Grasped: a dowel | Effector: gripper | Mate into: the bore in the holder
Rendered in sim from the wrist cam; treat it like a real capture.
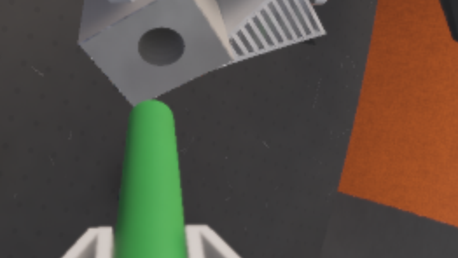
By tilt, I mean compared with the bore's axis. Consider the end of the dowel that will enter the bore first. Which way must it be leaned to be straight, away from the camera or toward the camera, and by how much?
Toward the camera, 19°
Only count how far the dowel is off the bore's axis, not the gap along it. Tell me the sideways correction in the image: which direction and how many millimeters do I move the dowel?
Right, 4 mm
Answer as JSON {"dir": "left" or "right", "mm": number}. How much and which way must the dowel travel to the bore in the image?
{"dir": "right", "mm": 4}
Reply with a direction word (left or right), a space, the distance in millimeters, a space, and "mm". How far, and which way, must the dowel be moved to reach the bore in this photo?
right 4 mm
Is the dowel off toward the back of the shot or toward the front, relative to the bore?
Toward the back
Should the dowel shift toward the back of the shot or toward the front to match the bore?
Toward the front
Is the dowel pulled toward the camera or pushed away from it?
pushed
